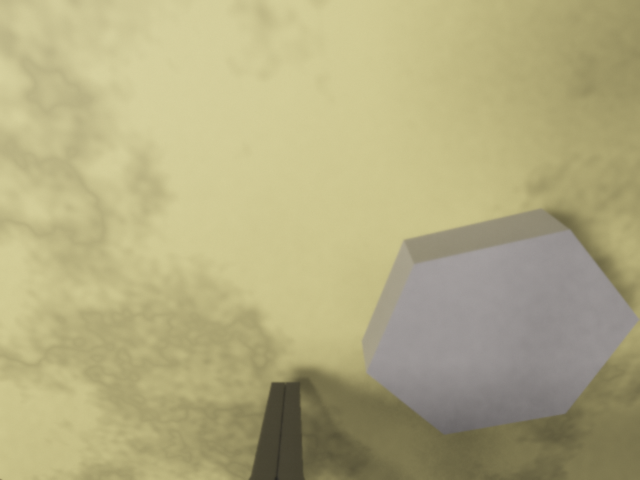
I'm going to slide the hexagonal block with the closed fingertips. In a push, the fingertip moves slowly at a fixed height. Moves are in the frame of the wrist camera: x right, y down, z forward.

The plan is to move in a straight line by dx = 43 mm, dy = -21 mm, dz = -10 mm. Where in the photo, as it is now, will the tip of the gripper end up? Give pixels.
[435, 335]

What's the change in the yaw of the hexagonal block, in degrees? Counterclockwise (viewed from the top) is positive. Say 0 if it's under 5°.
-11
